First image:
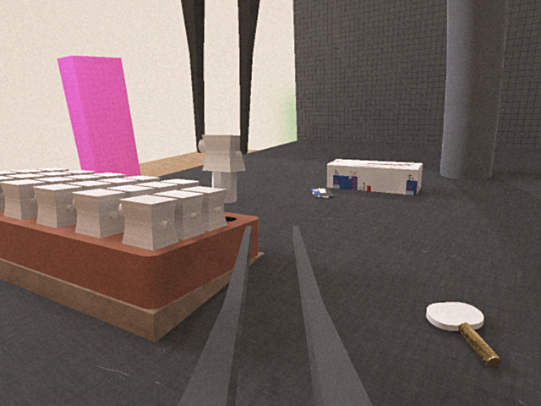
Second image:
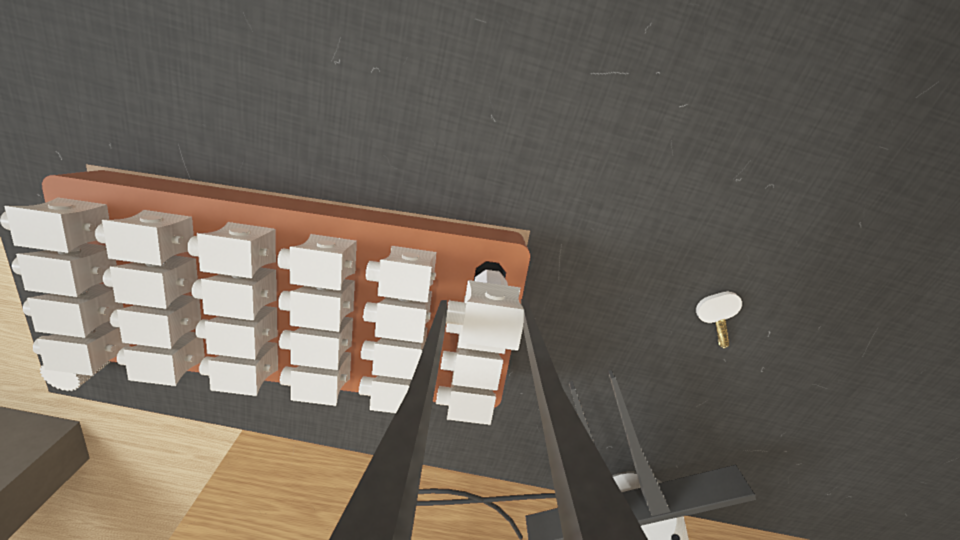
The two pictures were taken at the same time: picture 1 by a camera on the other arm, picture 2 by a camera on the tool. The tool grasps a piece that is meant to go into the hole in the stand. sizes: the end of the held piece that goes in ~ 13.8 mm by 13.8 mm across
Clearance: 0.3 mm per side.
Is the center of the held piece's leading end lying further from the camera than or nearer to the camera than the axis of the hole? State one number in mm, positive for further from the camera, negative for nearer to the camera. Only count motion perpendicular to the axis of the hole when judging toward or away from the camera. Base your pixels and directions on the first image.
0.1
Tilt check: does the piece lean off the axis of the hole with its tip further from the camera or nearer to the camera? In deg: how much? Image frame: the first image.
0°
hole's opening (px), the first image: (224, 219)
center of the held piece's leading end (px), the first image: (224, 201)
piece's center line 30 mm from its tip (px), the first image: (224, 151)
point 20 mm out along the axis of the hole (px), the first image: (224, 186)
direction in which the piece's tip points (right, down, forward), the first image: [-0.02, 0.98, 0.18]
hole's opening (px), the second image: (490, 276)
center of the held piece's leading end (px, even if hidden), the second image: (490, 285)
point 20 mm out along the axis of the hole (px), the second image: (491, 293)
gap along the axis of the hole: 11.1 mm
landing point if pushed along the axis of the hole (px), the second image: (489, 276)
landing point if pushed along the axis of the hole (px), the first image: (224, 219)
